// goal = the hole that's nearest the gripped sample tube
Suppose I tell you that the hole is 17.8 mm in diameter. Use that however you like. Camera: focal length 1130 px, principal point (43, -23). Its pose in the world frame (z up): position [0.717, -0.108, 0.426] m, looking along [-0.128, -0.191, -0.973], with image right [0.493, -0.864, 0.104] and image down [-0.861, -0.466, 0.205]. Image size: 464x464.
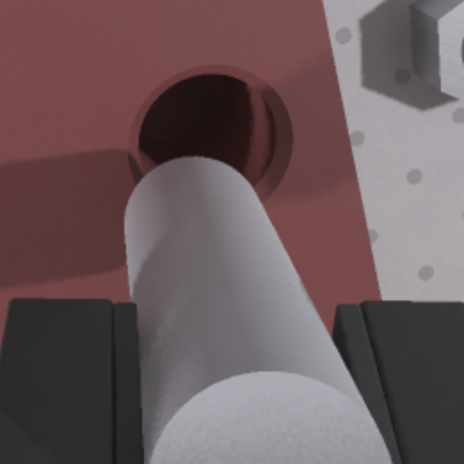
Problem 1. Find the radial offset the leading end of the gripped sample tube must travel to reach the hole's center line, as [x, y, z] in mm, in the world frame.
[7.2, -0.8, 0.0]

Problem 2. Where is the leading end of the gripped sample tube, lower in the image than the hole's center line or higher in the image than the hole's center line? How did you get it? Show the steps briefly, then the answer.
Tip at (193, 222), hole at (211, 145)
Gap along the axis ≈ 9.2 mm
Pushed straight in, it lands at (175, 191)
Its miss has a component of 44.5 px down in the image
Scale that way ≈ 7.58 px/mm
Offset = 44.5 / 7.58 = 5.9 mm
Answer: Lower

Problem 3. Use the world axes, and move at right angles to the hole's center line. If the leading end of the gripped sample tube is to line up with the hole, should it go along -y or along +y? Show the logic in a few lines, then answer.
Move right ≈ 4.3 mm, along [0.50, -0.87, 0.00]
Move down in the image ≈ -5.9 mm, along [-0.87, -0.50, 0.00]
y: 4.3 × -0.87 + -5.9 × -0.5 = -0.8 mm
Answer: -y

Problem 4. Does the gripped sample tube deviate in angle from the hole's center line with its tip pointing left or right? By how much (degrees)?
Right, 9 deg

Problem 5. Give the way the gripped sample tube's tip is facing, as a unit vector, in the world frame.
[-0.03, -0.19, -0.98]

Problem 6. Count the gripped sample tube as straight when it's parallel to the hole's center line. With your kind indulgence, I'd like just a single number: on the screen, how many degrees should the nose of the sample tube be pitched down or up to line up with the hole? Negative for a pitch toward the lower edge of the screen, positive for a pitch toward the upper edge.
+7°

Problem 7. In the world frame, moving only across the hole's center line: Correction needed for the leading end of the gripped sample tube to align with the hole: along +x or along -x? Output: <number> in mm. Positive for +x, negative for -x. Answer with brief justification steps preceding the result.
Move right ≈ 4.3 mm, along [0.50, -0.87, 0.00]
Move down in the image ≈ -5.9 mm, along [-0.87, -0.50, 0.00]
x: 4.3 × 0.5 + -5.9 × -0.87 = 7.3 mm
Answer: 7.3

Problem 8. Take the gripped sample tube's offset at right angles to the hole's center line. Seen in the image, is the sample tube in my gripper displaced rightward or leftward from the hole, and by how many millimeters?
Leftward, 4.3 mm

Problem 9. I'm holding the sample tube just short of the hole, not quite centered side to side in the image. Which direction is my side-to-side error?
Leftward.

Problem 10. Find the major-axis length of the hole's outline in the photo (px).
143 px

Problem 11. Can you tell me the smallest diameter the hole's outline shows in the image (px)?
131 px

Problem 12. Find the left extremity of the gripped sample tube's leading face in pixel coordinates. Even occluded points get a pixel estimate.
(131, 222)

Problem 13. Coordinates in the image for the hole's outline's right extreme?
(280, 143)

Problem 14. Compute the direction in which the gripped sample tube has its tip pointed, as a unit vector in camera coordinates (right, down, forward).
[0.05, -0.08, 1.00]
